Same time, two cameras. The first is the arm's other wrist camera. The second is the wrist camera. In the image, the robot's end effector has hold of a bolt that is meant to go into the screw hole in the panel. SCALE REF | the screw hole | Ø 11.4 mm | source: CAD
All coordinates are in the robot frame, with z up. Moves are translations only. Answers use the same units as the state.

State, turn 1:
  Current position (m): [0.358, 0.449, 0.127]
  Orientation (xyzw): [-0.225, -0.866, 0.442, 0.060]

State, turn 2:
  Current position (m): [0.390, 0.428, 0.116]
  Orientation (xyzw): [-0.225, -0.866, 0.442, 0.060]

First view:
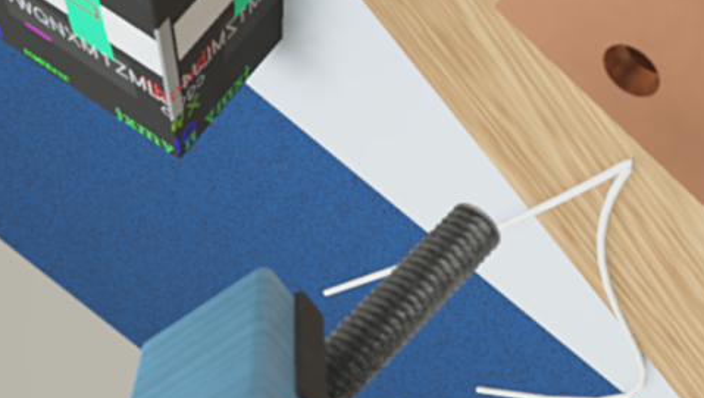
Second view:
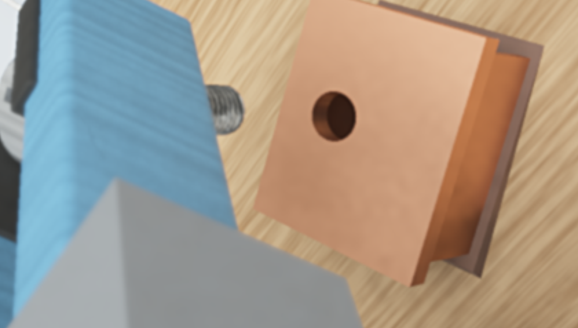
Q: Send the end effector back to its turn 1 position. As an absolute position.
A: [0.358, 0.449, 0.127]
